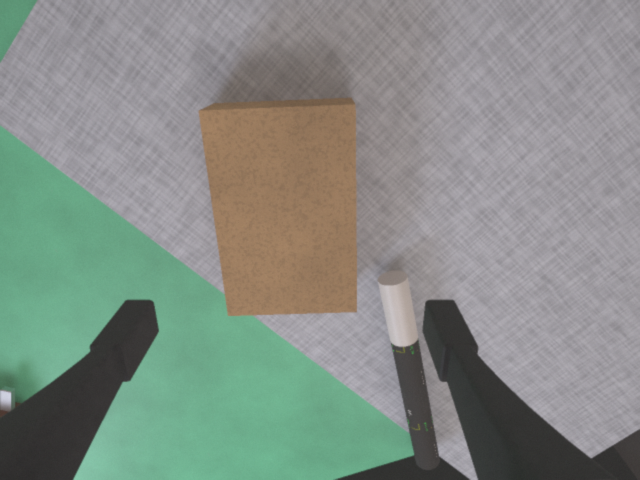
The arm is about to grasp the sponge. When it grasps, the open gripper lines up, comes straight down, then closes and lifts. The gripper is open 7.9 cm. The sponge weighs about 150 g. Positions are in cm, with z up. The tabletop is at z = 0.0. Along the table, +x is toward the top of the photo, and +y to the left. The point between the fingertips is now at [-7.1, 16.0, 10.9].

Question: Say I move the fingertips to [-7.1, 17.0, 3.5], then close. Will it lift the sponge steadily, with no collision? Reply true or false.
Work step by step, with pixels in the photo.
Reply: Open fingertips: [191, 224] and [367, 224]
Their height above the table: 3.5 cm
Way in: clear.
Between the pads: nothing. They close 0.7 cm short of it.
Answer: false

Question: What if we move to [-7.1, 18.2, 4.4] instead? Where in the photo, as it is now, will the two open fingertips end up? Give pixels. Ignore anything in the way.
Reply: [157, 233] and [340, 232]

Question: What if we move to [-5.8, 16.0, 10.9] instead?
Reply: [150, 275] and [427, 275]

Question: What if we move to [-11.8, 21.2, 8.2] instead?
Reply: [65, 379] and [265, 379]

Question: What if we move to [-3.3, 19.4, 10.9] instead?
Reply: [6, 193] and [306, 192]
